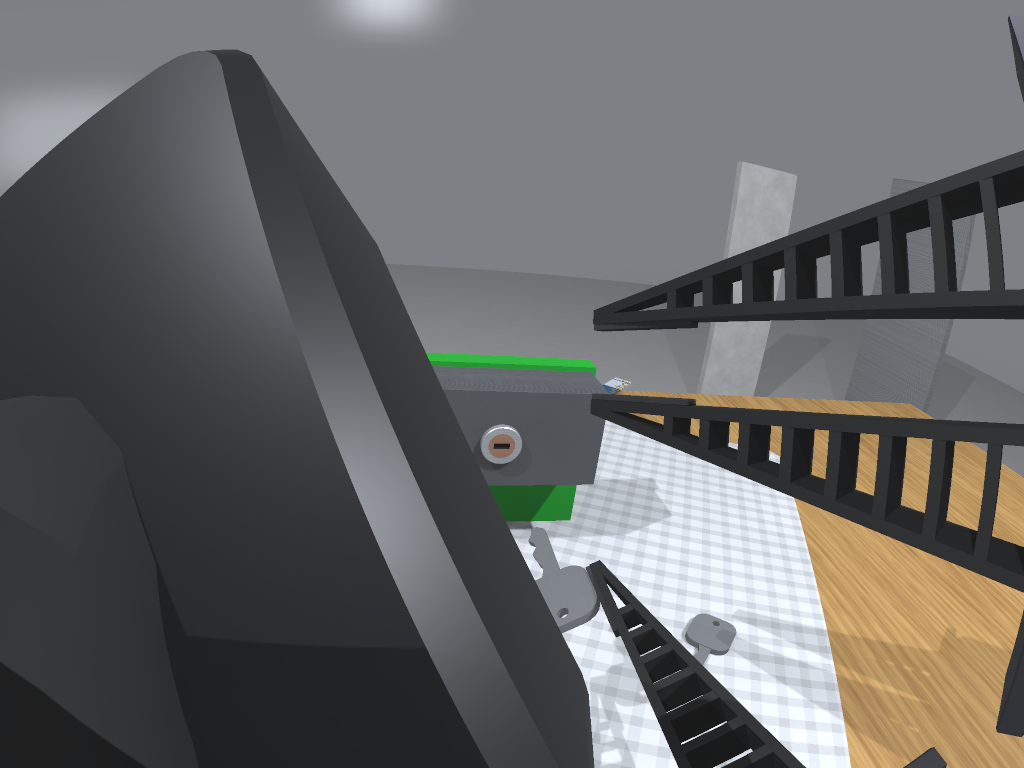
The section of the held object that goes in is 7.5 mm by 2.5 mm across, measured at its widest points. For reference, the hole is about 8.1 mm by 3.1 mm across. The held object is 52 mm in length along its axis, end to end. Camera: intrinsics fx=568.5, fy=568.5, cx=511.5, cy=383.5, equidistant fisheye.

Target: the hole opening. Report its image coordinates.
(501, 446)
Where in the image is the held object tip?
(534, 530)
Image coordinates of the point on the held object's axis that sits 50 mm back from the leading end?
(566, 622)
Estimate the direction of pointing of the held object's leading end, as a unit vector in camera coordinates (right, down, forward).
[-0.17, -0.37, 0.92]
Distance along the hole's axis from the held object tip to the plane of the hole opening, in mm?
77 mm
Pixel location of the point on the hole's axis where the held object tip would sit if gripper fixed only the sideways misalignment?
(532, 539)
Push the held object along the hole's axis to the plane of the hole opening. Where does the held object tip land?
(503, 438)
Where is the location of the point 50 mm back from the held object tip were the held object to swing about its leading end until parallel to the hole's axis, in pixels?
(566, 622)
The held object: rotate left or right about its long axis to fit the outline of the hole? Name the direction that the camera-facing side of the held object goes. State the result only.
Right
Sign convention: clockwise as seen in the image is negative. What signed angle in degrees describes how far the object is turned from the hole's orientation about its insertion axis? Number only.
29
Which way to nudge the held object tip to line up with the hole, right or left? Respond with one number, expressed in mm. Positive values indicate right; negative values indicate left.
-2
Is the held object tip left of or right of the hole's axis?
Right
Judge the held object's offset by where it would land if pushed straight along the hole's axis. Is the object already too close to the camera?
Yes
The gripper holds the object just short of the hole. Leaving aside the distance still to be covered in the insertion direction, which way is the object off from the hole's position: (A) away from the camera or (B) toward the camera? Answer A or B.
B
